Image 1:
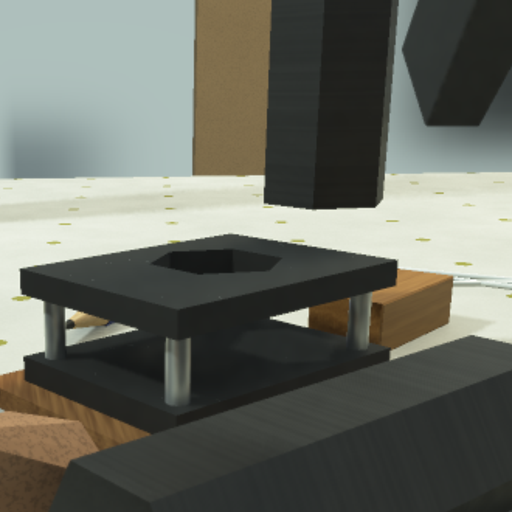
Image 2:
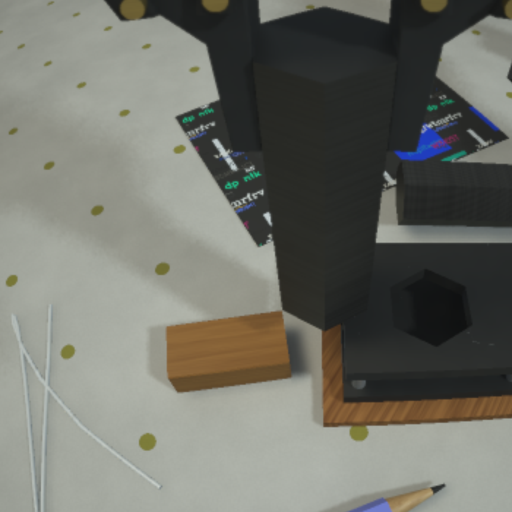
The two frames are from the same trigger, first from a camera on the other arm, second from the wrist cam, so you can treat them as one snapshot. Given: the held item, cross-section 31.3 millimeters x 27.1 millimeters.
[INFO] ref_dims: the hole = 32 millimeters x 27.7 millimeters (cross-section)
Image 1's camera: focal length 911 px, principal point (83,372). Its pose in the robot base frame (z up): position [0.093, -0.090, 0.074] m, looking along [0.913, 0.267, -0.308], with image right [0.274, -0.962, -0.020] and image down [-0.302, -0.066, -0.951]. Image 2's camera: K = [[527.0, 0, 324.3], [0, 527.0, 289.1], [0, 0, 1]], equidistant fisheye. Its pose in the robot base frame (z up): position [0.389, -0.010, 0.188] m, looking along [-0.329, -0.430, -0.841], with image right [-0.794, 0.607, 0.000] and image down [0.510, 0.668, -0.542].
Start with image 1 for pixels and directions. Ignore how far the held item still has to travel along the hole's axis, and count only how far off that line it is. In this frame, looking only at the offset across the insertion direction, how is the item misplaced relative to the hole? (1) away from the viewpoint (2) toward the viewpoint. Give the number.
1
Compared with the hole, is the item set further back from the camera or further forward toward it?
Further back
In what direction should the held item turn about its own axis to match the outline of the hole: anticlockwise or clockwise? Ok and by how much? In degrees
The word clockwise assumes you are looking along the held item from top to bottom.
Anticlockwise, 1.1 degrees
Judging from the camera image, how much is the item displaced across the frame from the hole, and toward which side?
24.8 mm toward the right
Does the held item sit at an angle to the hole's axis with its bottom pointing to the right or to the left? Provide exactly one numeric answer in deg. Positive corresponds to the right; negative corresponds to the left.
0.0
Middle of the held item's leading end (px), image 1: (323,201)
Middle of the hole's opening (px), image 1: (216,260)
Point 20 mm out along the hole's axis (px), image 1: (218,173)
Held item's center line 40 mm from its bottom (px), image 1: (333,32)
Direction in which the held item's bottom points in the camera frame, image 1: [0.02, 0.95, 0.31]
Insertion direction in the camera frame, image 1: [0.02, 0.95, 0.31]
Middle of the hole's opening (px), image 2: (431,306)
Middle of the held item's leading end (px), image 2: (324,289)
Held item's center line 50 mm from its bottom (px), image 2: (324,181)
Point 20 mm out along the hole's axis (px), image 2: (441,273)
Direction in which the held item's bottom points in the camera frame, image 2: [0.00, 0.54, 0.84]
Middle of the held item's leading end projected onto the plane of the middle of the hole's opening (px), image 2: (324,305)
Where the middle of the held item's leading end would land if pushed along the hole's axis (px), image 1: (321,242)
